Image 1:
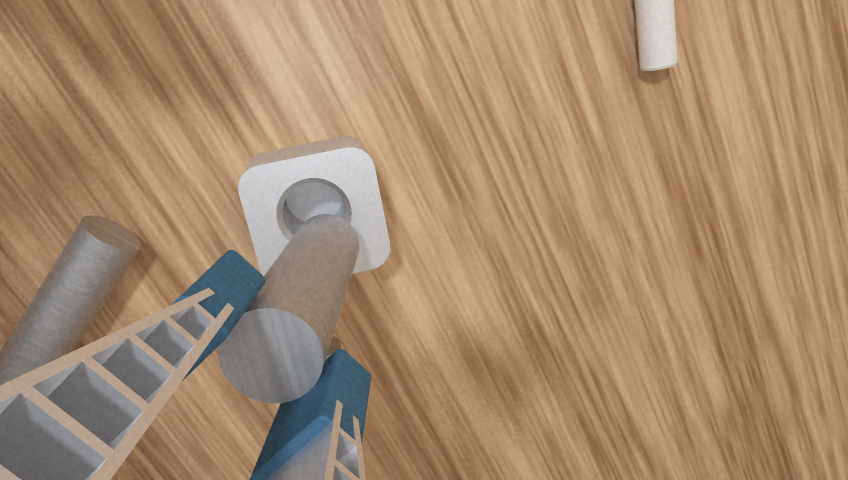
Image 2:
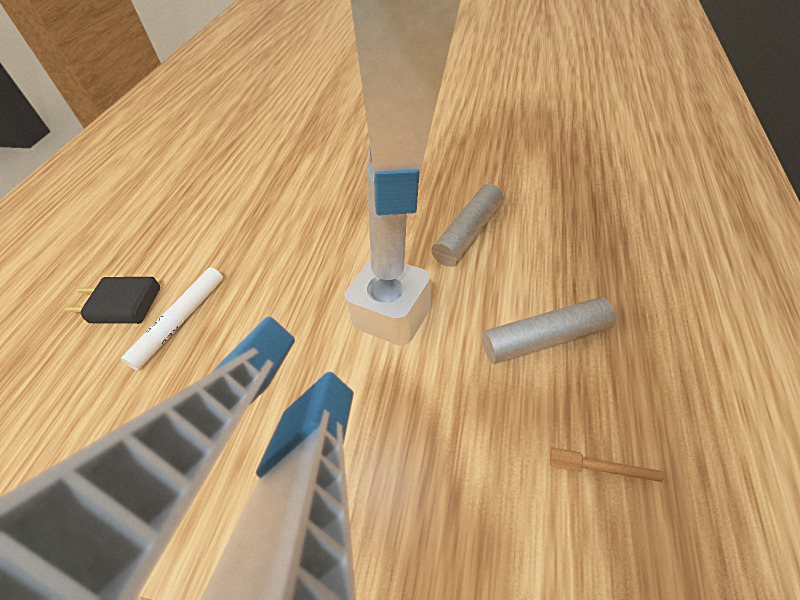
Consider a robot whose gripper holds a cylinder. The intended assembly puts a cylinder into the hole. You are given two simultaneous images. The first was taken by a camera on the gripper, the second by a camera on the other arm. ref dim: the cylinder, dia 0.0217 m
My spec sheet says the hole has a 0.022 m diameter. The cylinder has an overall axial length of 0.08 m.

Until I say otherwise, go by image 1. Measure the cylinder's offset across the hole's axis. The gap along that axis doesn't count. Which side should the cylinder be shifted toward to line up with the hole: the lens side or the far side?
the lens side

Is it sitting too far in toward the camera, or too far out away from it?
Too far out away from it

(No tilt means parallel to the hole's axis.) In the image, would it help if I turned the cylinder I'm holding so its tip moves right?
No

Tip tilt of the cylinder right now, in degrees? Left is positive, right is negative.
-9.4°

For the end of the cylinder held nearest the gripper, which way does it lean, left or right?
left

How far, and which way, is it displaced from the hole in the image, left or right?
3.9 mm right

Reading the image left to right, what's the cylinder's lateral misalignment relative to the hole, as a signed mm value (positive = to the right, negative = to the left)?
+3.9 mm
